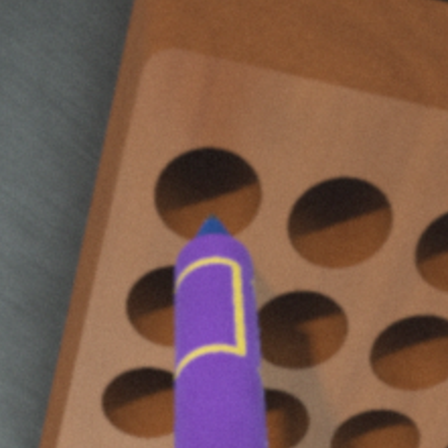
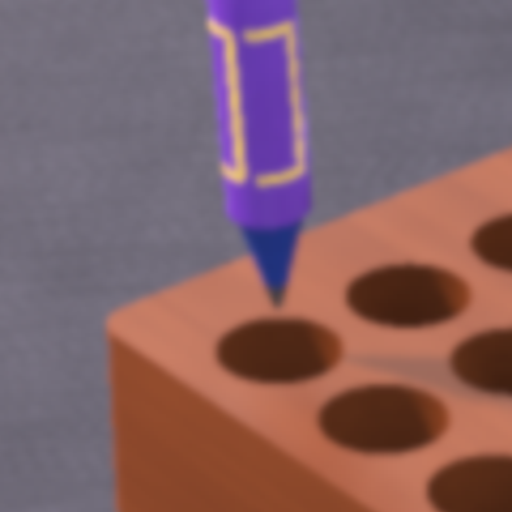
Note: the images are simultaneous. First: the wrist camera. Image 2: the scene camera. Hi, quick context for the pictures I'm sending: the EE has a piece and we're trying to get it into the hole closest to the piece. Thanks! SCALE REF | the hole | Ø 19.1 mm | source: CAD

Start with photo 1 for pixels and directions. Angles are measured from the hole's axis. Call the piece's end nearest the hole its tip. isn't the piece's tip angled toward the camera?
no
